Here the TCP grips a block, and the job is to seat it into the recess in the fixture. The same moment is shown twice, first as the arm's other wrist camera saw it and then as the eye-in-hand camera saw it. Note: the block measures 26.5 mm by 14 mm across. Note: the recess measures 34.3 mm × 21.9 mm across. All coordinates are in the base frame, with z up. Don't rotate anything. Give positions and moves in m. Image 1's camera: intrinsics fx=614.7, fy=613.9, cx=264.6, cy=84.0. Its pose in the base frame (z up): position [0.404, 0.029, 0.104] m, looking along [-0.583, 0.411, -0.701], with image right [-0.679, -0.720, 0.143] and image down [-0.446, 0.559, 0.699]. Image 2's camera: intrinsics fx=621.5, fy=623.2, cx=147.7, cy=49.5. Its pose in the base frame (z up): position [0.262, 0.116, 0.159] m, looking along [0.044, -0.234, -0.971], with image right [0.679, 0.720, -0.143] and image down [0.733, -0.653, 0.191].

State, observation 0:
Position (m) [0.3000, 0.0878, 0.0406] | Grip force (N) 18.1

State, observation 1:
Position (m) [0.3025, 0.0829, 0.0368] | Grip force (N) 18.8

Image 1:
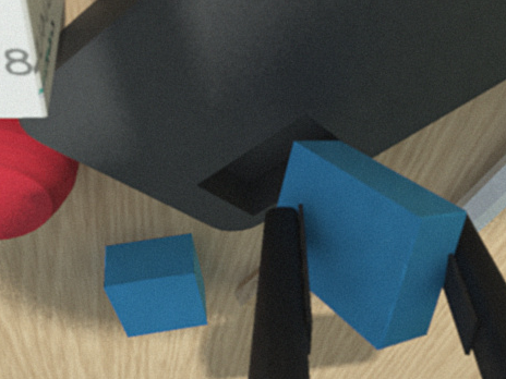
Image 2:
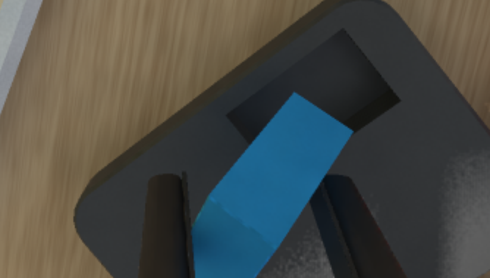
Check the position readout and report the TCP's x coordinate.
0.3025 m
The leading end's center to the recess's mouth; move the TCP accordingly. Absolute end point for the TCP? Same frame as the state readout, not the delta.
[0.3008, 0.0896, 0.0246]
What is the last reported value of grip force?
18.8 N
